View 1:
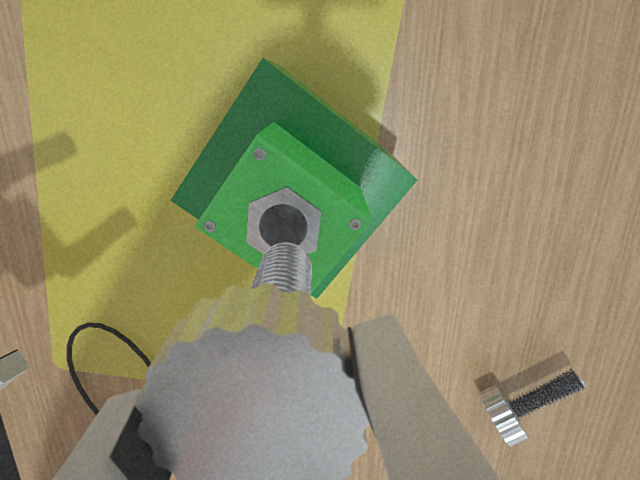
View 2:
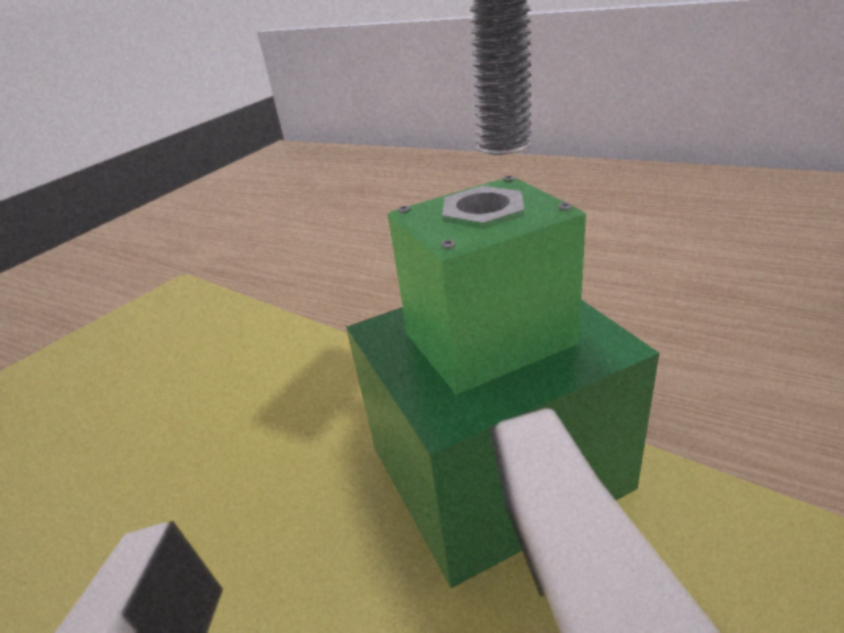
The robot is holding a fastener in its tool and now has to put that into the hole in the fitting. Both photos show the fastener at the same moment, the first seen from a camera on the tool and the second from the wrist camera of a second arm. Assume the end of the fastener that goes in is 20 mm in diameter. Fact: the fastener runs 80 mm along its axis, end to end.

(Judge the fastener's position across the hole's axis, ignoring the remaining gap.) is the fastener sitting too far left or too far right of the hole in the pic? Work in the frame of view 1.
too far right
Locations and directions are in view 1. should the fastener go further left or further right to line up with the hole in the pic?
further left
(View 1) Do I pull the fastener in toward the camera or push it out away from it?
Pull it in toward the camera, 7.2 mm.
